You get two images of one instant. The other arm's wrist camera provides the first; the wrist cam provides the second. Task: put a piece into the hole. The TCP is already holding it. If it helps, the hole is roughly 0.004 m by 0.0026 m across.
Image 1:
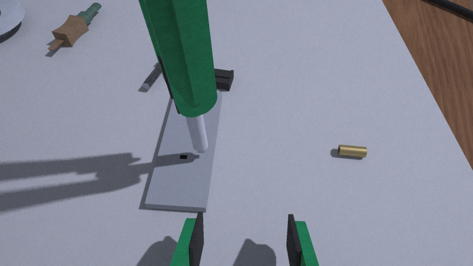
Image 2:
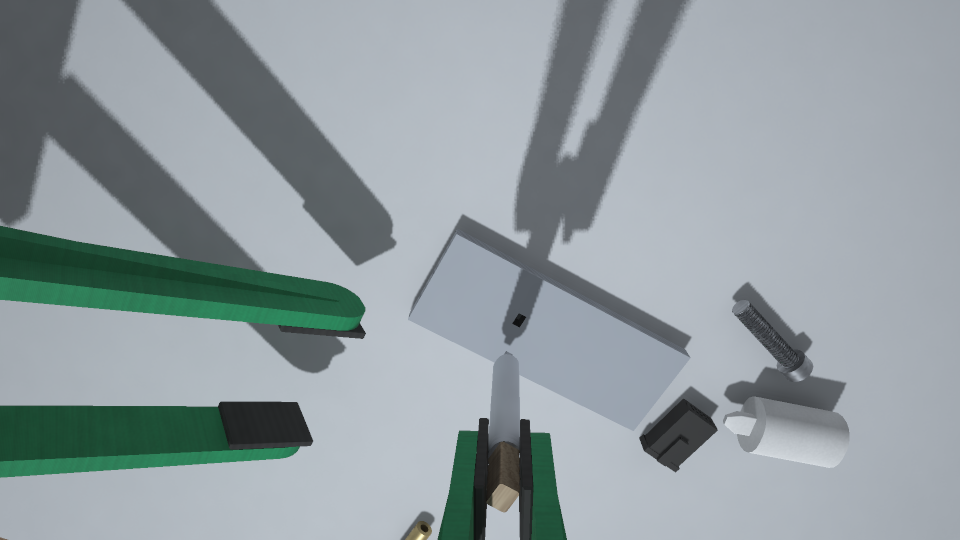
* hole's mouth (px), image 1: x=183, y=156
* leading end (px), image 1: x=201, y=151
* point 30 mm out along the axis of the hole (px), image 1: x=175, y=124
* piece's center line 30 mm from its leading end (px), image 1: x=194, y=119
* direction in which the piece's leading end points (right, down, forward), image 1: [0.03, 0.57, 0.82]
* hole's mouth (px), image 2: x=519, y=320
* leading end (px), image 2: x=506, y=357
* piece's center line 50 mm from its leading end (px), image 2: x=503, y=461
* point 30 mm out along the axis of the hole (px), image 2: x=524, y=371
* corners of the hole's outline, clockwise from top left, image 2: x=518, y=313, x=526, y=317, x=519, y=327, x=512, y=323
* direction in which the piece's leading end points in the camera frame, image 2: [0.04, -0.33, 0.94]
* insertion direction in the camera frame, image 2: [0.01, -0.36, 0.93]
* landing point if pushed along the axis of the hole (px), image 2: x=505, y=349
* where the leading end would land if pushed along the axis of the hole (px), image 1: x=202, y=155
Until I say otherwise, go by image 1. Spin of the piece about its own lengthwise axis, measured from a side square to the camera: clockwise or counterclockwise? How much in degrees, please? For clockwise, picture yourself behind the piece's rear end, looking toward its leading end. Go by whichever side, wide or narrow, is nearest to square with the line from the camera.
Unclear from this view: probably between 40.0 degrees clockwise and 4.0 degrees counterclockwise. A closer look or another angle would help.
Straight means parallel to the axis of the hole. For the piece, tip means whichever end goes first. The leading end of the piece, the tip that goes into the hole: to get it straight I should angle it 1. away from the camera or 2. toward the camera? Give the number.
2
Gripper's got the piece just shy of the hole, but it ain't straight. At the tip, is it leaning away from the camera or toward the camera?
Away
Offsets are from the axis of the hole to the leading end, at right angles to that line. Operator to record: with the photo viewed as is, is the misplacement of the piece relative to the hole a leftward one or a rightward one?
Rightward
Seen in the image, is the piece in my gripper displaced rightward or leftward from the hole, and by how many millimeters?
Rightward, 10.7 mm
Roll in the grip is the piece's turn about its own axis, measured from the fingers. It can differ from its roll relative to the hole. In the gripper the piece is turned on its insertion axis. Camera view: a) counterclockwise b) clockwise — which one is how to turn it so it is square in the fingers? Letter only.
a
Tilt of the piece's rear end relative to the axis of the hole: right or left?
left
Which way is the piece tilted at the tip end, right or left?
Right
